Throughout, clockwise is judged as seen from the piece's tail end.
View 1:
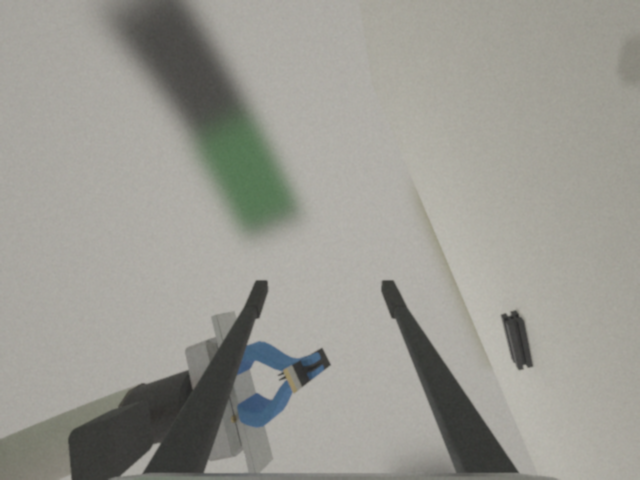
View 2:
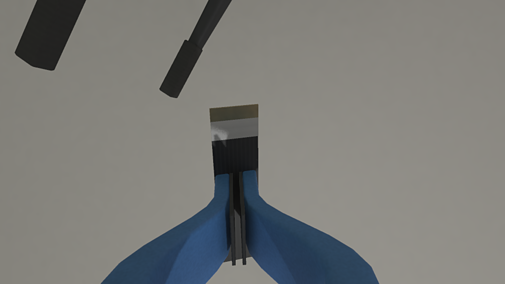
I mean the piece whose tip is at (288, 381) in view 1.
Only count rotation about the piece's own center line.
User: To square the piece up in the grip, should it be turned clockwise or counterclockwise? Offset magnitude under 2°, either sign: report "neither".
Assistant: counterclockwise
